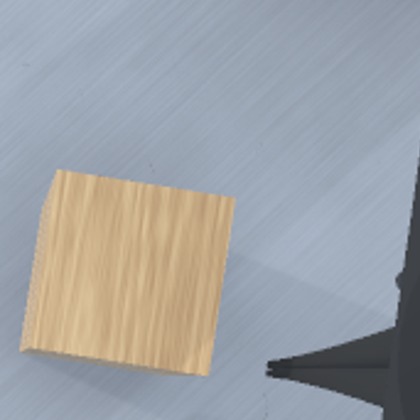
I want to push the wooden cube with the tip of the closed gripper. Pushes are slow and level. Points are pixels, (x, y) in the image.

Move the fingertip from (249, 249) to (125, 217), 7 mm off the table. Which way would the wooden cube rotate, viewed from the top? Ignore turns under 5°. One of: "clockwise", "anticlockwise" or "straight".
anticlockwise
